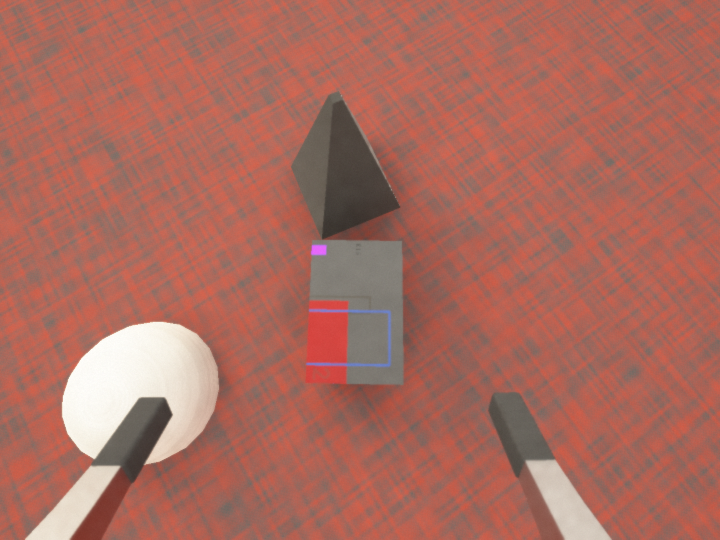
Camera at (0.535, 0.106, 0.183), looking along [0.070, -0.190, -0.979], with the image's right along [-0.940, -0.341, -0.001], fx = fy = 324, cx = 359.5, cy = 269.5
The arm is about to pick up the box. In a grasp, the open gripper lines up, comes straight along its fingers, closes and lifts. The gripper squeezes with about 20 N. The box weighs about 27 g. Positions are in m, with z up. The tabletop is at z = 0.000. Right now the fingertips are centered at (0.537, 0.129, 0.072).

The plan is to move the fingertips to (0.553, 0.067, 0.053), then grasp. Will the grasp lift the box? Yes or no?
No

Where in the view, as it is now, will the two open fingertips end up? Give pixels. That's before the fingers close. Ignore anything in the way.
(228, 233) and (474, 230)

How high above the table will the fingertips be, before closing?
0.053 m

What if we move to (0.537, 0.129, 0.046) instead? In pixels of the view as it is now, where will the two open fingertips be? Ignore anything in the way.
(207, 392) and (464, 389)

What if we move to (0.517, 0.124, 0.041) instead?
(261, 395) and (509, 392)

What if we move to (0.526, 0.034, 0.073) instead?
(310, 160) and (585, 157)

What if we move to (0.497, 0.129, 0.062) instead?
(291, 442) and (591, 438)
